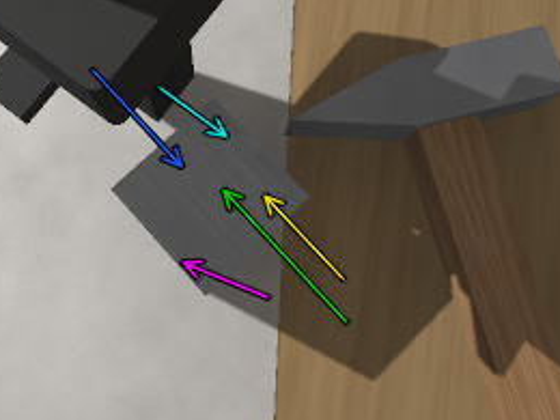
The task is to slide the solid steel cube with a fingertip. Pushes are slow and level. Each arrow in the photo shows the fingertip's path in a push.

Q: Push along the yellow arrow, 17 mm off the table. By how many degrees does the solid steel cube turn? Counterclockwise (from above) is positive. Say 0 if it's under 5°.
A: 19
